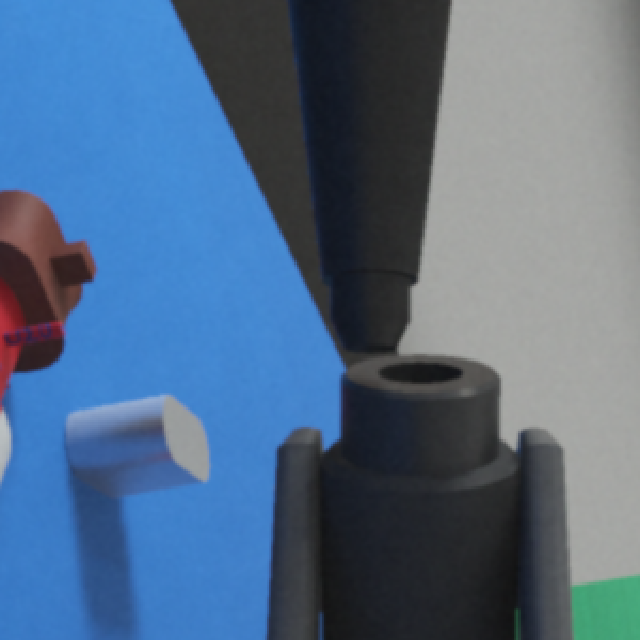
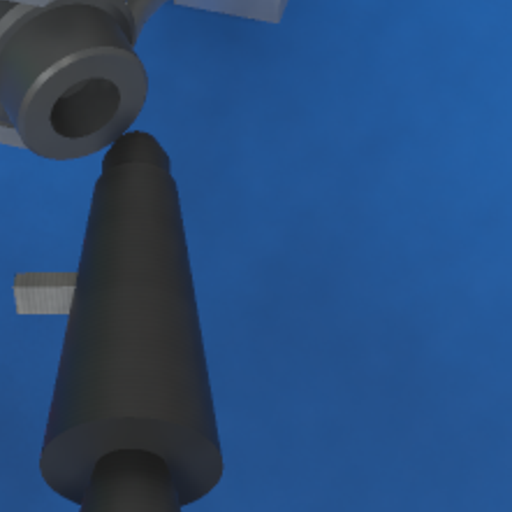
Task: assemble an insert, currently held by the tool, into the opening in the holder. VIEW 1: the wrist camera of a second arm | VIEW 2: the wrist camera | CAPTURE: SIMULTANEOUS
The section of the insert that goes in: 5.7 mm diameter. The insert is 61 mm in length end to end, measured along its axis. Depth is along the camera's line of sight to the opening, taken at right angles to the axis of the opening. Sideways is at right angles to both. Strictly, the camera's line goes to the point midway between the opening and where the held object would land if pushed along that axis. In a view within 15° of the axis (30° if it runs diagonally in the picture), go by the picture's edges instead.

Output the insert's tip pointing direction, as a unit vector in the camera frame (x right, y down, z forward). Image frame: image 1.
[0.01, 0.98, -0.22]
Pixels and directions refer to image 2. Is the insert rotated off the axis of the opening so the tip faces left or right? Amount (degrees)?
Right, 23°
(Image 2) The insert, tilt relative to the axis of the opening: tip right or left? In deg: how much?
Right, 23°
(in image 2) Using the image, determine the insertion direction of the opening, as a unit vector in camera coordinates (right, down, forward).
[-0.38, -0.78, 0.51]
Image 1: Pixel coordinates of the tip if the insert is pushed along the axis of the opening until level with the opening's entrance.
[370, 384]
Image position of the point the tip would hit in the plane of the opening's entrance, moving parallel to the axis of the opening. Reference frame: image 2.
[124, 125]
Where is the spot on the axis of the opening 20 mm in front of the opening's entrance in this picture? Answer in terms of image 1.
[421, 92]
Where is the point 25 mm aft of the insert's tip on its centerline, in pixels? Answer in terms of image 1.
[369, 12]
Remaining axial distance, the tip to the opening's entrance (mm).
2.5 mm
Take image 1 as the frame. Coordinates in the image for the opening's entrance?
[420, 372]
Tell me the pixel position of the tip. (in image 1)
[370, 348]
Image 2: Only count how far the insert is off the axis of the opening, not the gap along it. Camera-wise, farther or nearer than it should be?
Farther
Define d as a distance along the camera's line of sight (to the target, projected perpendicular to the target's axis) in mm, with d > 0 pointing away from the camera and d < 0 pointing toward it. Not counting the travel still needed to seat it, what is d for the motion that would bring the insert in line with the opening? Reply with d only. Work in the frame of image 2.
-4.4
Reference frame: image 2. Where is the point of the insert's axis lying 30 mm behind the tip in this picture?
[131, 454]
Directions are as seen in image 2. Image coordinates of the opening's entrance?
[85, 108]
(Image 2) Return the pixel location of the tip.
[136, 146]
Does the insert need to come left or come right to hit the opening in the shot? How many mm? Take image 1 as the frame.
Right, 3.5 mm
